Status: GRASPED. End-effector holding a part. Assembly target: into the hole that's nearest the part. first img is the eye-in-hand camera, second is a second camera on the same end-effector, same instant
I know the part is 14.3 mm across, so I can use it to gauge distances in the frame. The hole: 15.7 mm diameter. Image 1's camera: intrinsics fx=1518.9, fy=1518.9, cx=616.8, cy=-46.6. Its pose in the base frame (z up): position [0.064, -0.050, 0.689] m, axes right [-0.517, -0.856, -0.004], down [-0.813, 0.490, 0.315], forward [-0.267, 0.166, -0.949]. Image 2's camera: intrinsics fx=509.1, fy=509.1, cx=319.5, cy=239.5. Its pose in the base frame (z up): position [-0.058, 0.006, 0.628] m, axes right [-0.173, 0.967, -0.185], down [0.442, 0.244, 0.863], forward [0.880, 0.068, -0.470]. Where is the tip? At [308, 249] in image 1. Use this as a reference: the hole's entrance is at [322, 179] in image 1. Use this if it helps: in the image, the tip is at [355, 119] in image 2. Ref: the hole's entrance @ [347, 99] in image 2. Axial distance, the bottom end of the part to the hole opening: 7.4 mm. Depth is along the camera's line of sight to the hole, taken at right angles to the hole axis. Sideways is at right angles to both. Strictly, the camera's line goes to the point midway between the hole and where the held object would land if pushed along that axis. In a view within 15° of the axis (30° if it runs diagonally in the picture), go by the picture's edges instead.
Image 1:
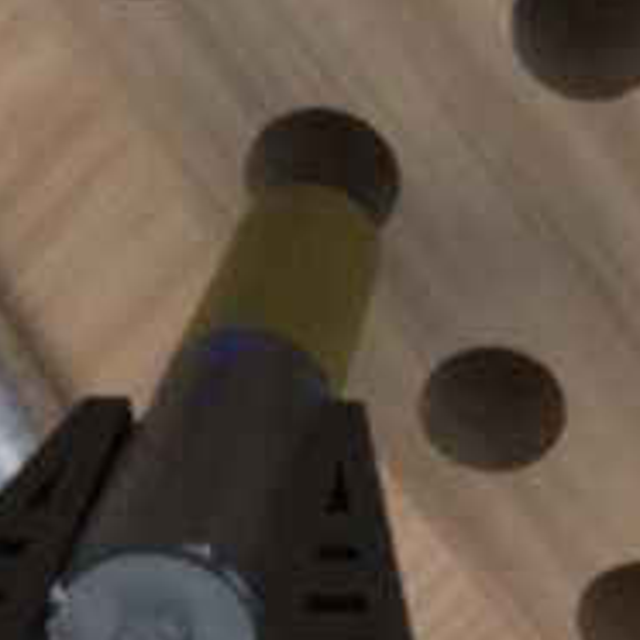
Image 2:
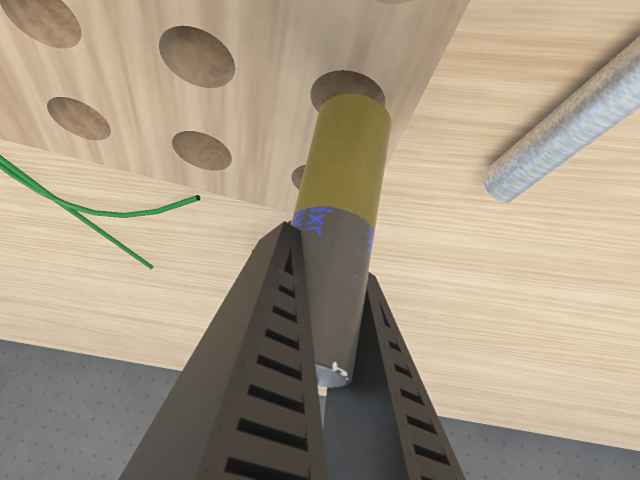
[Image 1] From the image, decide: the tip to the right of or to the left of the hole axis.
right
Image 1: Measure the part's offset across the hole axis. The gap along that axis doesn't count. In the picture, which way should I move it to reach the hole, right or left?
left
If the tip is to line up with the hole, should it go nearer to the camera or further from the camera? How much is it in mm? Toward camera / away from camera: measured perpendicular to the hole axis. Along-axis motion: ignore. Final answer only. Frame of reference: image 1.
nearer, 3.4 mm
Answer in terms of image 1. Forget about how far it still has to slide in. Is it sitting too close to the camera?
No
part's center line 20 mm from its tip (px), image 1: [261, 369]
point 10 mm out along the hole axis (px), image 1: [301, 228]
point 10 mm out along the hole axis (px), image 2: [339, 137]
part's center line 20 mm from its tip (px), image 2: [337, 205]
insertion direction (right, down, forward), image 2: [0.19, -0.86, 0.47]
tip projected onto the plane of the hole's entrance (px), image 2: [360, 92]
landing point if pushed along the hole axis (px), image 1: [323, 212]
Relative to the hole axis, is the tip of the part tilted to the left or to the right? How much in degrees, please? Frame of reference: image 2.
0°
